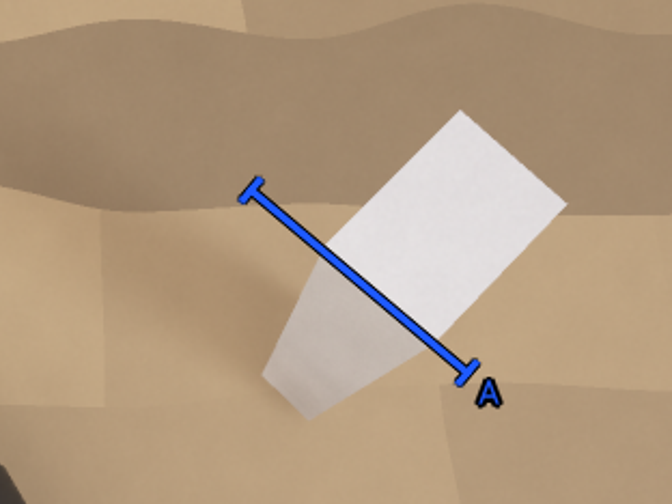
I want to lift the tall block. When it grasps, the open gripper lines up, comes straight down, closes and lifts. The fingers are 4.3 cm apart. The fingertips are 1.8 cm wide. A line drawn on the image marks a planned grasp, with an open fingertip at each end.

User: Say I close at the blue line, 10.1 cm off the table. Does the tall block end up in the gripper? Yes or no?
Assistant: Yes
